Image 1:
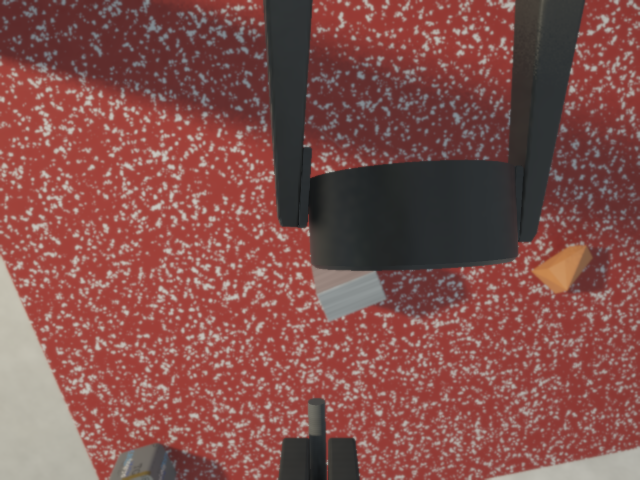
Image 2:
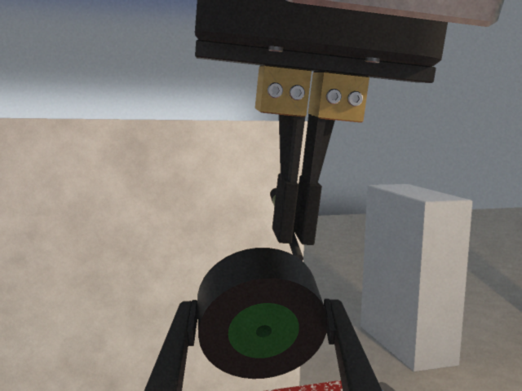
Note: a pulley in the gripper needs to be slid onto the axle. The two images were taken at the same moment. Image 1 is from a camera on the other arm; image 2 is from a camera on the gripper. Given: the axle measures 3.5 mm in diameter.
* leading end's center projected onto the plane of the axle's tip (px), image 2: (249, 253)
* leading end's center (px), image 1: (410, 262)

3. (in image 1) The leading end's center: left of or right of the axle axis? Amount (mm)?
19 mm right

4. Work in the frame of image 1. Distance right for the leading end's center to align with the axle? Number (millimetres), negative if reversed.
-19
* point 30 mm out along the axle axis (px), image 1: (312, 253)

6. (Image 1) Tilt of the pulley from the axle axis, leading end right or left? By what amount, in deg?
2 degrees right

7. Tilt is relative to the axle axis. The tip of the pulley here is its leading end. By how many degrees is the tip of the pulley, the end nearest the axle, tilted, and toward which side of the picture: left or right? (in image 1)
2° to the right
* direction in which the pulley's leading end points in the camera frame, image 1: [0.05, 1.00, 0.01]
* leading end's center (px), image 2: (257, 296)
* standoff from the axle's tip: 28 mm
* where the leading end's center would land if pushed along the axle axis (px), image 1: (411, 401)
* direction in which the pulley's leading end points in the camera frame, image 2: [-0.12, -0.46, 0.88]
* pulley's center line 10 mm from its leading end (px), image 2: (261, 316)
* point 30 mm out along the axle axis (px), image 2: (314, 305)

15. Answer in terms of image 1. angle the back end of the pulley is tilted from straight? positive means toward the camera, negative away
-4°

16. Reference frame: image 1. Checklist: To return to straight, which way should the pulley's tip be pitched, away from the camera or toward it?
The tip should be pitched 4° away from the camera.
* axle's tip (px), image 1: (316, 401)
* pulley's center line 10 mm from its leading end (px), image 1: (408, 211)
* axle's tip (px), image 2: (298, 258)

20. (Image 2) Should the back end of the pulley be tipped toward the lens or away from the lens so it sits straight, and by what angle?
Toward the lens, 4°

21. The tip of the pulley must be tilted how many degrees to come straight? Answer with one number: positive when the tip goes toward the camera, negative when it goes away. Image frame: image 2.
-4°
